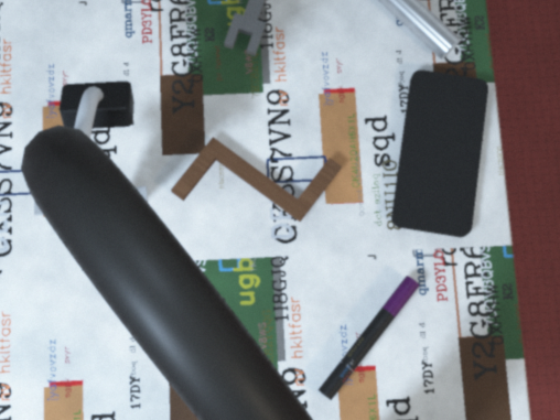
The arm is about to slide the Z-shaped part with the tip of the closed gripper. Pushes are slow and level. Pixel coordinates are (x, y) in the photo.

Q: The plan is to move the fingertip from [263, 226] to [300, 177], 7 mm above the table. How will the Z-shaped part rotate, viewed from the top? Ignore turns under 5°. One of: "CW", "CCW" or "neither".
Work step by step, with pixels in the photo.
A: In the photo, it goes mostly up.
The center of mass is at [256, 179].
The push's line passes right of the center of mass.
Pushing up, right of the center of mass, turns it counterclockwise.
Answer: CCW
